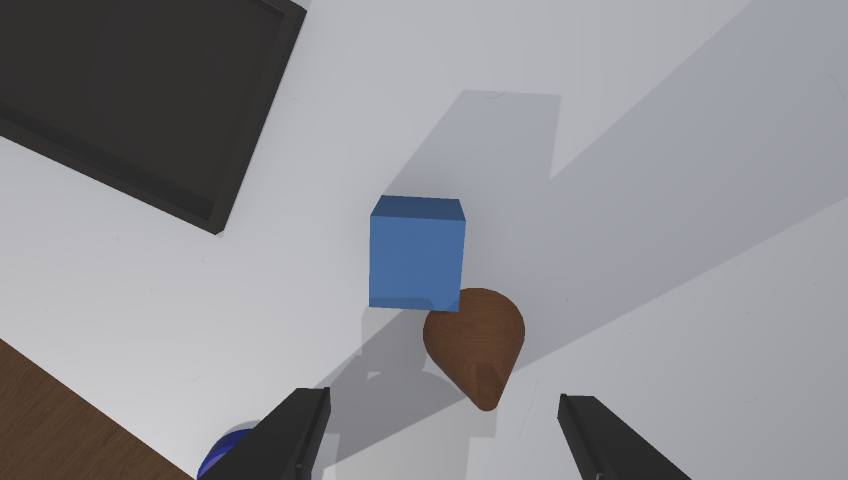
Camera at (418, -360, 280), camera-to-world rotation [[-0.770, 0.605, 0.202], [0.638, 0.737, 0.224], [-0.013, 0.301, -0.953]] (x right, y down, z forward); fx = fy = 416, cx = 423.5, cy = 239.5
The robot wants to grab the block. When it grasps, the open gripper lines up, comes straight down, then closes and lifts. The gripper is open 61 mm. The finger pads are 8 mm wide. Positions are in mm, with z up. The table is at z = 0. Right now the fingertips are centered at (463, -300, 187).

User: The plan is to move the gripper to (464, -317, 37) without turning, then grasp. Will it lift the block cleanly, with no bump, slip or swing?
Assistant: Yes.

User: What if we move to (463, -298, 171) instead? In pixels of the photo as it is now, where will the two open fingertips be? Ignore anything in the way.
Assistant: (346, 367) and (546, 373)

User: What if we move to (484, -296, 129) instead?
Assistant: (332, 338) and (480, 342)

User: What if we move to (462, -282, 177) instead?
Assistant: (380, 415) and (583, 421)

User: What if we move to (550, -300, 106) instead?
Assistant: (240, 383) and (363, 386)
